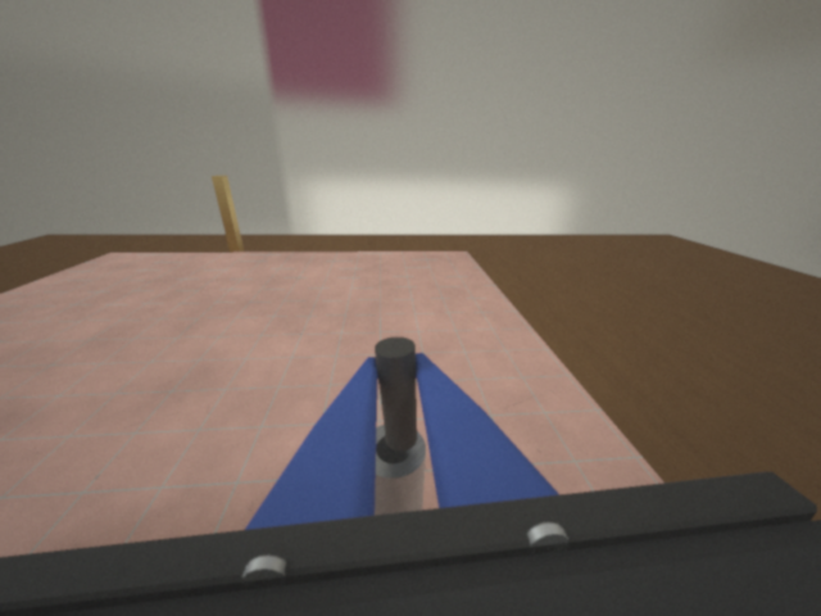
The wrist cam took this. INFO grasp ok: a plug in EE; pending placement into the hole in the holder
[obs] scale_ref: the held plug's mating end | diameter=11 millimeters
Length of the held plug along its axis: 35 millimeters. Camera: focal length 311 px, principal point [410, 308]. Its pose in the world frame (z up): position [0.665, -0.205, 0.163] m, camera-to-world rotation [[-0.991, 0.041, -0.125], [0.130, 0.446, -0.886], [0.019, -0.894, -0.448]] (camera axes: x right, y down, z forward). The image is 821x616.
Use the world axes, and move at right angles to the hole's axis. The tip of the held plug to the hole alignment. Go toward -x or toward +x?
+x
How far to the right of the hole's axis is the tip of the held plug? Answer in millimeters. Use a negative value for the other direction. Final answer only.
3
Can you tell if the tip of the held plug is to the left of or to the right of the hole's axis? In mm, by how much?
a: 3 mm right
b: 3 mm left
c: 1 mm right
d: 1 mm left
a
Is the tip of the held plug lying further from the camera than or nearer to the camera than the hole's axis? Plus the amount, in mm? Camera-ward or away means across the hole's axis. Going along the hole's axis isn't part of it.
0 mm
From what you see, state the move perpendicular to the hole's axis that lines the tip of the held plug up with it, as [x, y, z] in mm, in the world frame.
[2.6, -0.5, 0.0]
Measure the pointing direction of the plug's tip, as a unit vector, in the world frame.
[-0.05, 0.07, -1.00]
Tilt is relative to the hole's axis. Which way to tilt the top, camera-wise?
Toward the camera.
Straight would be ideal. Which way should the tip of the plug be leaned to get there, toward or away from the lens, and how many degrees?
Away from the lens, 4°
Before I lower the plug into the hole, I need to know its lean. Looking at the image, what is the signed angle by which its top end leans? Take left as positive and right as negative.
3°
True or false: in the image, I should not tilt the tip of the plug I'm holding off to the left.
False
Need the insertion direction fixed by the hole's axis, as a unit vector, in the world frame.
[0.00, 0.00, -1.00]
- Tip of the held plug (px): [401, 438]
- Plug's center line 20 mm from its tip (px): [397, 388]
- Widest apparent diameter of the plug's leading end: 32 px
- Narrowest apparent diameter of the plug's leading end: 24 px
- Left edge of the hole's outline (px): [375, 448]
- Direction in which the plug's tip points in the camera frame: [0.04, 0.92, 0.39]
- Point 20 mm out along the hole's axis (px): [393, 402]
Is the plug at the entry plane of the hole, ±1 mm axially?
No
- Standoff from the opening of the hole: 5 mm
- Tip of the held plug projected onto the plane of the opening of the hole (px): [401, 448]
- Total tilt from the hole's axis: 5 degrees
